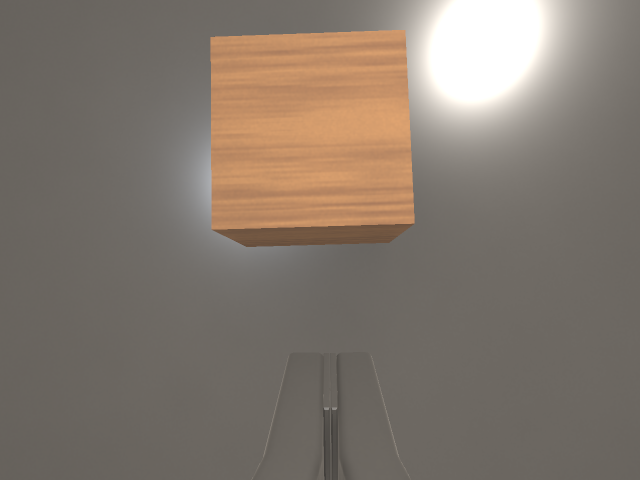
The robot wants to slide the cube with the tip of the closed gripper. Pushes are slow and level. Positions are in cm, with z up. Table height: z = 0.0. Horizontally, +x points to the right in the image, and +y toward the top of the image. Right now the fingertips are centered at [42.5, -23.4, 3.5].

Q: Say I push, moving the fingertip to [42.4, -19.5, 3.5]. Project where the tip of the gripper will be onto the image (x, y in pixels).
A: [322, 202]

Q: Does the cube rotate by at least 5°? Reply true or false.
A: false

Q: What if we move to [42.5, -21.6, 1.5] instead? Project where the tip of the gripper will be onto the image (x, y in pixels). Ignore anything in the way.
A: [328, 300]
